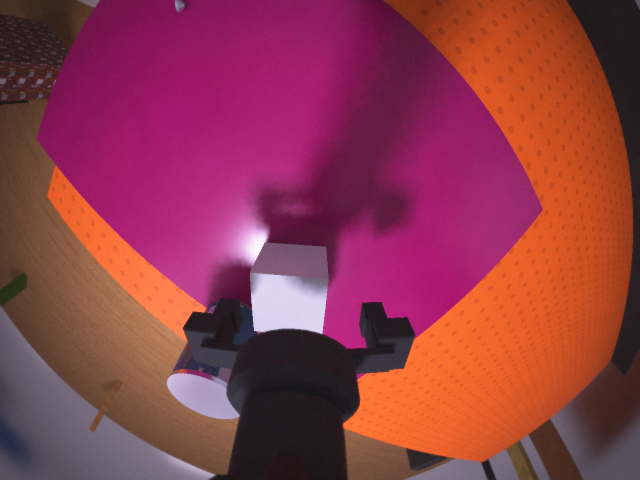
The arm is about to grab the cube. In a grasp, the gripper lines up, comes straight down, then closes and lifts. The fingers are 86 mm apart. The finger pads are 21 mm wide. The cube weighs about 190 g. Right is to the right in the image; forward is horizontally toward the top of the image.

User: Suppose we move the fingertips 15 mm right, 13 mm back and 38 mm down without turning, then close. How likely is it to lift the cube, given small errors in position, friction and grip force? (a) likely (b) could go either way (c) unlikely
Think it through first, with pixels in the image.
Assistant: Open fingertips: (271, 296) and (370, 297)
Their height above the table: 43 mm
Way in: a finger hits the cube at (267, 304).
Answer: c
